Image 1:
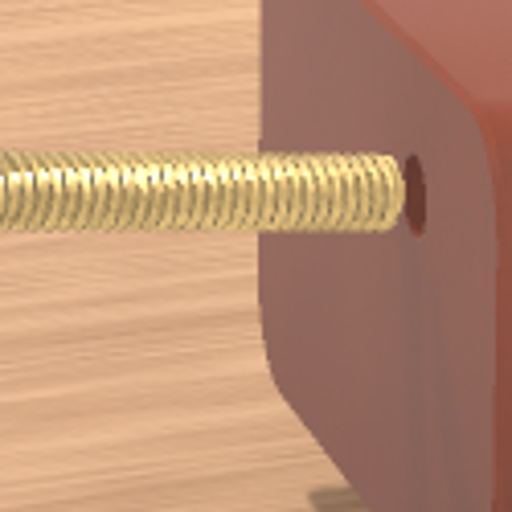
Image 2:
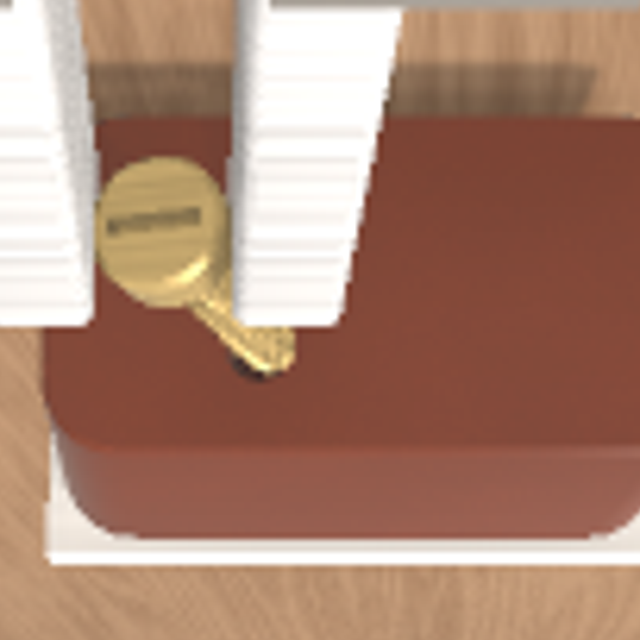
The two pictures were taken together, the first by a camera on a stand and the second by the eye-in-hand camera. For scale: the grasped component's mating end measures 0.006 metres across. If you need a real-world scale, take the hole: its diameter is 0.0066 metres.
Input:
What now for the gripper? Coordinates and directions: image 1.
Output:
Swing the grasped component's back end 4° toward the bottom of the picture and 17° to the far side, pivoting on its tip. Shift the grasped component 1 mm to the near side. Then guide it straight in.
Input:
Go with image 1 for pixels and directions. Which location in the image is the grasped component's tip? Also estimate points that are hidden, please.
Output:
[385, 192]
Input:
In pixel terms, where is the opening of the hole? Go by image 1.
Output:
[414, 196]
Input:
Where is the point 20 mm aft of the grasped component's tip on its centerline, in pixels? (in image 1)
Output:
[156, 191]
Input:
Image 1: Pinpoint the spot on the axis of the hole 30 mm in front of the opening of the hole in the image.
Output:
[26, 222]
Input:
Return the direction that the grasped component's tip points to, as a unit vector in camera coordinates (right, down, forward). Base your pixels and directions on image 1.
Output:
[0.83, 0.08, 0.55]
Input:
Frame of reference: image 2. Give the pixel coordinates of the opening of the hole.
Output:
[258, 352]
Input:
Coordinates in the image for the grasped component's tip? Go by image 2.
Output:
[270, 345]
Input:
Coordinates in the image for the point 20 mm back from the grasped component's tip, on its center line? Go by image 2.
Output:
[221, 293]
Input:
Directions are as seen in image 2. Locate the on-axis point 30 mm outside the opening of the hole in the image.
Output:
[271, 219]
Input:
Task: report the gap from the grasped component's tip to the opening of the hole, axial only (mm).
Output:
2 mm
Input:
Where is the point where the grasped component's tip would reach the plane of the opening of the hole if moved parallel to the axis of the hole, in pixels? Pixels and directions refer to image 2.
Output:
[269, 353]
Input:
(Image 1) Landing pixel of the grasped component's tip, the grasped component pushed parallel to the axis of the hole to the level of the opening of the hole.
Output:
[411, 191]
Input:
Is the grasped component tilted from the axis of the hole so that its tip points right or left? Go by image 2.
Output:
right
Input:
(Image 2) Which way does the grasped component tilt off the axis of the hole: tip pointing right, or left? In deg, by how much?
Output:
right, 15°
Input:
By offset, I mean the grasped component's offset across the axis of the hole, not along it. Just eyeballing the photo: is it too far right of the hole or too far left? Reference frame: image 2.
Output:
It's too far right.
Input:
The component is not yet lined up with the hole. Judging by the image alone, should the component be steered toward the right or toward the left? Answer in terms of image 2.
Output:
Toward the left
